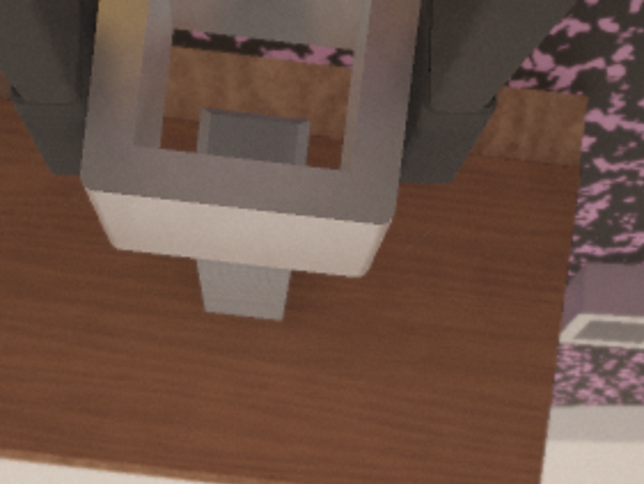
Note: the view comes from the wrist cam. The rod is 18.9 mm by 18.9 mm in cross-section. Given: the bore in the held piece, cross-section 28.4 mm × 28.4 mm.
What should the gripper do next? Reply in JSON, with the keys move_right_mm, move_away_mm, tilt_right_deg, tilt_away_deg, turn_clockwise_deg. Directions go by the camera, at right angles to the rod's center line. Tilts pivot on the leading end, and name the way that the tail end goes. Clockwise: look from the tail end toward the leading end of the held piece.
{"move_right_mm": -0.4, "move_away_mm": 0.0, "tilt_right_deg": 0, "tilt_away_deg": 0, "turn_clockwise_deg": 0}

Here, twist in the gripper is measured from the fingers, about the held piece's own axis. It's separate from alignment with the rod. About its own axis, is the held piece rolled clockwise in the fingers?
Yes

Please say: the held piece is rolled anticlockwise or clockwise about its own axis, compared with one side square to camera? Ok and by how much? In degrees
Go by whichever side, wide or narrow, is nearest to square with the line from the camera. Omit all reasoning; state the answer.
Clockwise, 6°

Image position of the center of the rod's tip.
[249, 163]

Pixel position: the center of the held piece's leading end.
[253, 131]

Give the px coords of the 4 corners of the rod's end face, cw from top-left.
[211, 113], [298, 124], [288, 212], [201, 202]

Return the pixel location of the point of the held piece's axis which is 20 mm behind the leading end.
[254, 49]

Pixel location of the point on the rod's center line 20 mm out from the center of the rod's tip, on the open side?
[250, 94]

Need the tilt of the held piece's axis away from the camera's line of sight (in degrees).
28°

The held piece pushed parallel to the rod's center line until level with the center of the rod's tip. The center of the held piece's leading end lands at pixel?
[252, 163]

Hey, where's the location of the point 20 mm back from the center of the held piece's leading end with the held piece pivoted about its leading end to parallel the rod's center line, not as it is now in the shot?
[254, 49]
